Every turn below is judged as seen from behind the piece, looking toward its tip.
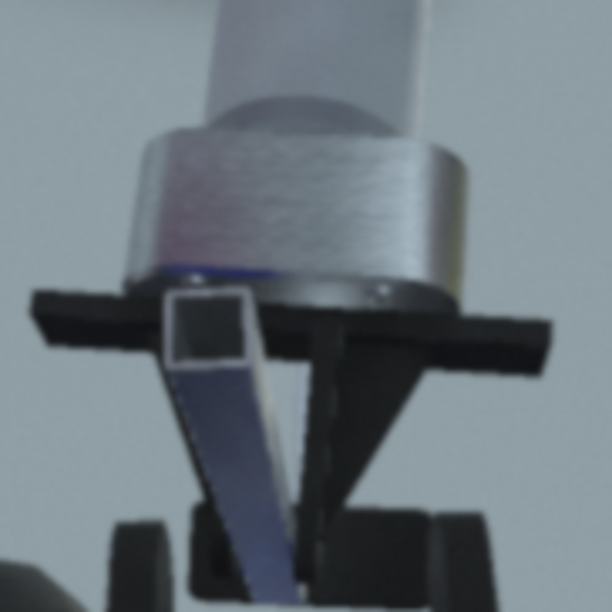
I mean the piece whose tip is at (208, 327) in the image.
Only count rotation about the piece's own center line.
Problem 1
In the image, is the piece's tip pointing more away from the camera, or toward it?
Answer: Toward

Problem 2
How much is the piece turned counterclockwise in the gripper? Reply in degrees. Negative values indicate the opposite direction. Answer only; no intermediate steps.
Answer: -7

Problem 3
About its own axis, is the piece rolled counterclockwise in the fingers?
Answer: No
